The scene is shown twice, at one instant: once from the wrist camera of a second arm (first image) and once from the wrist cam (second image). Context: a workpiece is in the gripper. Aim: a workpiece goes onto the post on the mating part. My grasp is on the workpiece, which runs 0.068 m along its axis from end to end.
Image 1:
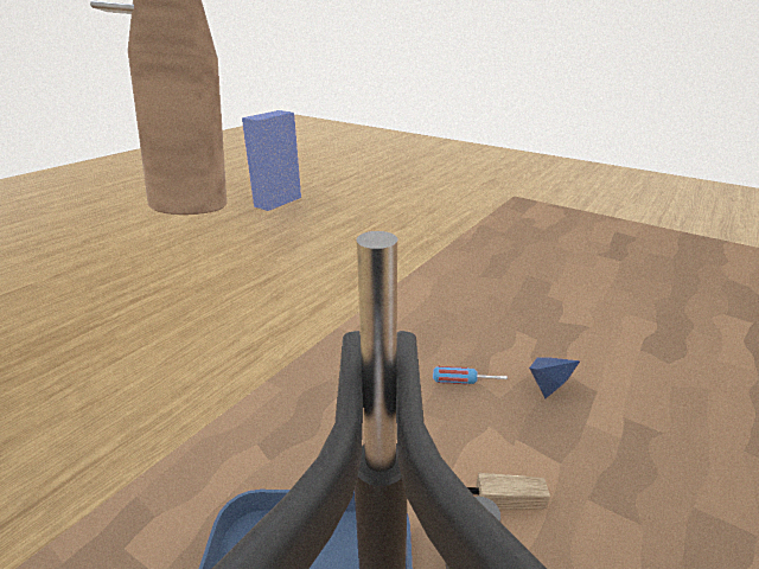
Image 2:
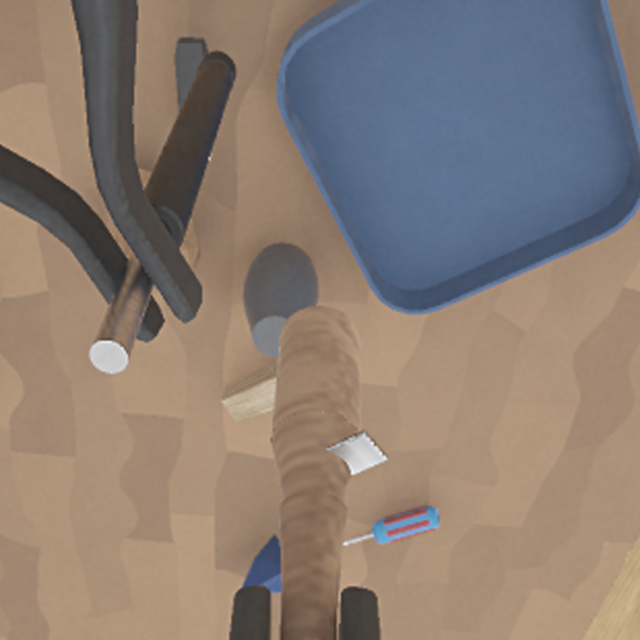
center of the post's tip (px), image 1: (377, 239)
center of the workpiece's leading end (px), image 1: (188, 205)
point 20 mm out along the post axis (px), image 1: (374, 56)
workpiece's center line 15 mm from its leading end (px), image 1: (177, 89)
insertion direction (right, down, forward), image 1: [0.01, 0.86, 0.51]
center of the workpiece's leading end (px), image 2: (320, 337)
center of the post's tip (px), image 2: (108, 357)
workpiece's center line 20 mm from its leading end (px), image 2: (315, 450)
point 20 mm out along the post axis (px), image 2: (73, 450)
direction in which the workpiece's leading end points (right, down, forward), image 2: [0.03, -0.76, 0.65]
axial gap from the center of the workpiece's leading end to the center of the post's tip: 0.001 m
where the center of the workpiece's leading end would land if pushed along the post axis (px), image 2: (320, 334)
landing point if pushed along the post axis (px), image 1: (190, 210)
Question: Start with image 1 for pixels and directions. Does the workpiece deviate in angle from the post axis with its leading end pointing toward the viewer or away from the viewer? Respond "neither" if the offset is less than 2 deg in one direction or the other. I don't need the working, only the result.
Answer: toward
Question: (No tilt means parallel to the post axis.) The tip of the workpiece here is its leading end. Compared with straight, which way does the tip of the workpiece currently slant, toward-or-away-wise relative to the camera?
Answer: Toward the camera
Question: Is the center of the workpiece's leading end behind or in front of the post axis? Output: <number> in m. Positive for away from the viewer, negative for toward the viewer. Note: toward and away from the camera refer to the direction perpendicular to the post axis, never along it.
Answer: 0.016
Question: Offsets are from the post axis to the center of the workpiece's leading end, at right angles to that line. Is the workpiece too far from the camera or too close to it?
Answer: Too far from the camera, by 16 mm.
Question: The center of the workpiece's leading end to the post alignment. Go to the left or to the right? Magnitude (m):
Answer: 0.023 m right
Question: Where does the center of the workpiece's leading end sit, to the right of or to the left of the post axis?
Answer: left
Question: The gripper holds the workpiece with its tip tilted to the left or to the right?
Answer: The tip is tilted to the left.
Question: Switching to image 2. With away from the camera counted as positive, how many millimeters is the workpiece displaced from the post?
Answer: -10 mm
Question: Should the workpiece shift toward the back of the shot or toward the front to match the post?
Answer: Toward the back
